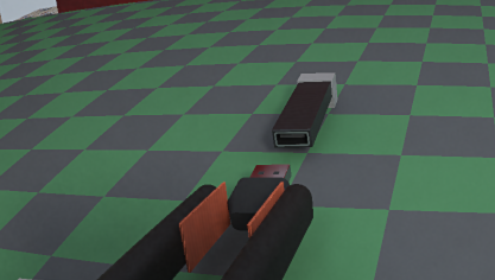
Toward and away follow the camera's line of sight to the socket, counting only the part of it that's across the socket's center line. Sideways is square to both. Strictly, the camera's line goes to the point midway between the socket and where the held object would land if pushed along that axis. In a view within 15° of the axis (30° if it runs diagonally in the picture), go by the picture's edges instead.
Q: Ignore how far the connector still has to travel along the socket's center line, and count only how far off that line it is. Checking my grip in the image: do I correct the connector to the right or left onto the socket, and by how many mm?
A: Right, 1.2 mm
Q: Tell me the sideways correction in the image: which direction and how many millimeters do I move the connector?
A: Right, 1.2 mm
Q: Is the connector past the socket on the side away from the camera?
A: No
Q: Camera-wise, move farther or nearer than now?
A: Farther
